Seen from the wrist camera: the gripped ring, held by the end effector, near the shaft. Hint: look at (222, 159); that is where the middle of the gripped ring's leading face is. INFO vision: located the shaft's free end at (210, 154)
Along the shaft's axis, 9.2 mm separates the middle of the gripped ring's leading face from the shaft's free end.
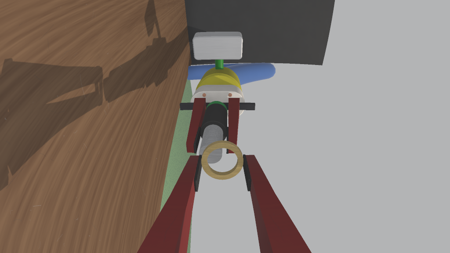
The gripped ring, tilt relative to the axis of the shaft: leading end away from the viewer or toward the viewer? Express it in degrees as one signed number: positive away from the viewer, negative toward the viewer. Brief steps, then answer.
Leading end at (222, 159)
10 mm back along its center line: (222, 165)
If it were straight, that would be at (221, 167)
The difference has a component of 1.5 px toward the viewer
At about 1.09 px/mm, that's 1.5 / 1.09 = 1.4 mm
Its tail end leans asin(1.4 / 10) = 8° that way, so its leading end points away from the viewer
So: 8
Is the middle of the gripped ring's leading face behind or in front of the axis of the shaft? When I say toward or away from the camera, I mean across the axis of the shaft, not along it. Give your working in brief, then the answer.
Leading end at (222, 159), shaft at (210, 154)
Gap along the axis ≈ 9.2 mm
Pushed straight on, it lands at (222, 152)
Its miss has a component of 2.9 px toward the viewer
Scale that way ≈ 1.02 px/mm
Offset = 2.9 / 1.02 = 2.8 mm
So: in front
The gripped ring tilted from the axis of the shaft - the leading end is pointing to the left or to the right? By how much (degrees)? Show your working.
Leading end at (222, 159)
10 mm back along its center line: (222, 165)
If it were straight, that would be at (221, 167)
The difference has a component of 0.4 px to the right
At about 1.38 px/mm, that's 0.4 / 1.38 = 0.3 mm
Its tail end leans asin(0.3 / 10) = 2° that way, so its leading end points to the left
So: left, 2 degrees
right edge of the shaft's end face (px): (222, 155)
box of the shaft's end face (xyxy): [198, 144, 222, 163]
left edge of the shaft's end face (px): (198, 153)
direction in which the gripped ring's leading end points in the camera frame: [-0.02, -0.32, 0.95]
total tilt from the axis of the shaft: 8 degrees
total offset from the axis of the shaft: 10.1 mm
